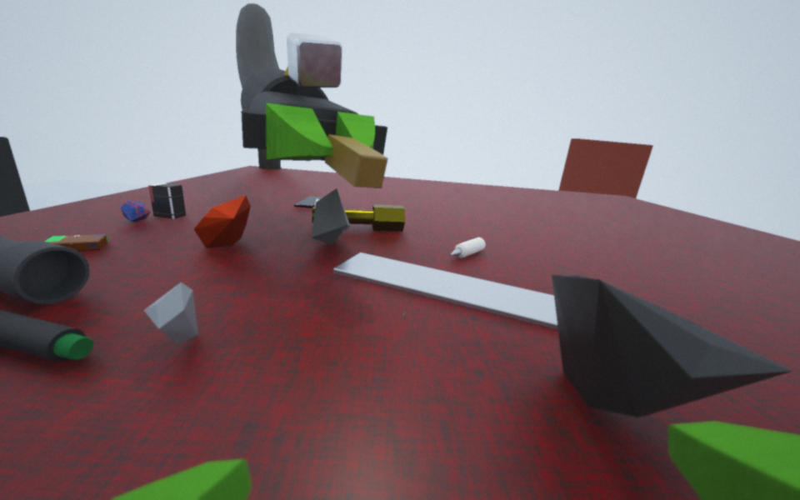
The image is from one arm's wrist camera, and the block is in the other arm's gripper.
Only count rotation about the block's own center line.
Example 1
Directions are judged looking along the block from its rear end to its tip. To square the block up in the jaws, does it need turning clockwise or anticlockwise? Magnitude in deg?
3.8° clockwise
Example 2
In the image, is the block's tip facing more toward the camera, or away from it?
toward
